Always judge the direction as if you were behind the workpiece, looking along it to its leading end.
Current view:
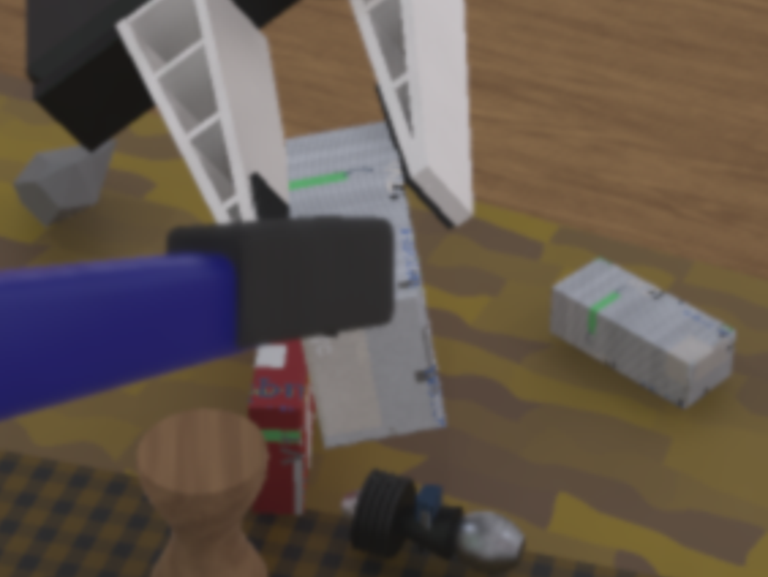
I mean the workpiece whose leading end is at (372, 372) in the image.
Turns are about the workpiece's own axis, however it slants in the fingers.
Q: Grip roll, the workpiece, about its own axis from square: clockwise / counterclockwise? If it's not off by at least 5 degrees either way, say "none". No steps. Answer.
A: counterclockwise
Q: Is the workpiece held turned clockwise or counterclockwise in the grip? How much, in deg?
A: 27 degrees counterclockwise
